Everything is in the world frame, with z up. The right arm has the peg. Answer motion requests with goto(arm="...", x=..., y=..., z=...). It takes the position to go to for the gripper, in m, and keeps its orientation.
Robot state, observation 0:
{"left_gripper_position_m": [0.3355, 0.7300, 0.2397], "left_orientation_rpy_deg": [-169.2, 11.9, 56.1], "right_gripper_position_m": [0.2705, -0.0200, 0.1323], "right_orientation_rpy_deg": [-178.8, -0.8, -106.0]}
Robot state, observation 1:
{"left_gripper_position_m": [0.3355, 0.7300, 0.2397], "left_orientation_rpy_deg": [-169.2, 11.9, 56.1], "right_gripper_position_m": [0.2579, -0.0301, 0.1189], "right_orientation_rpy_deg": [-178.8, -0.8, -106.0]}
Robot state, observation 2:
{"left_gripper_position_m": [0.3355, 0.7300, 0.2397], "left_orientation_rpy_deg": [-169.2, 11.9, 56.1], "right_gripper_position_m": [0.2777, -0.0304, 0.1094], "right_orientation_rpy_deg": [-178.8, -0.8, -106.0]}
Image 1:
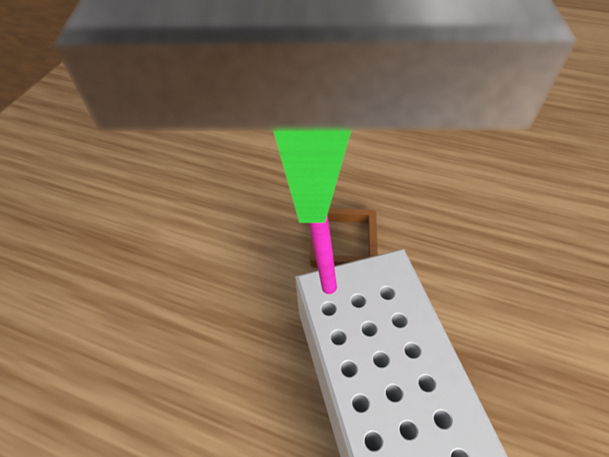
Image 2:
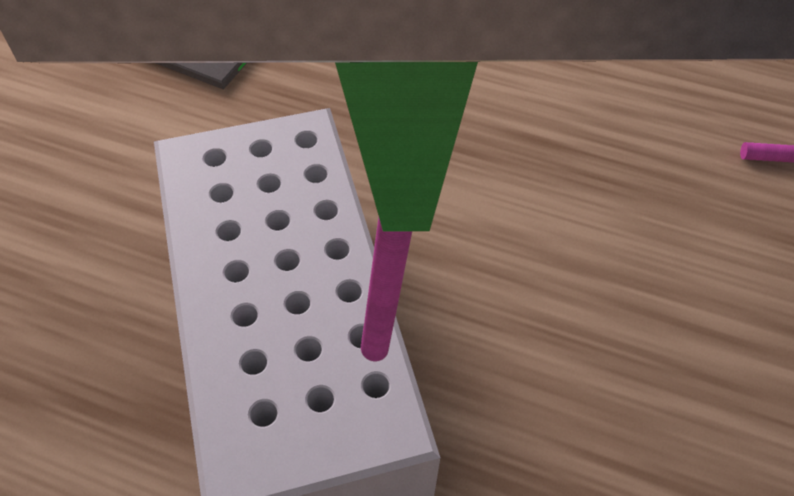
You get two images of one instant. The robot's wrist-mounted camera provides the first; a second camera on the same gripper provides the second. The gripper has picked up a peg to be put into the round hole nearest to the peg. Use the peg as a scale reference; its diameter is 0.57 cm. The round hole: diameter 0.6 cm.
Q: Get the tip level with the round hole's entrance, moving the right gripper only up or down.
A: goto(arm="right", x=0.2777, y=-0.0304, z=0.0916)
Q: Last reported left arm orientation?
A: [-169.2, 11.9, 56.1]
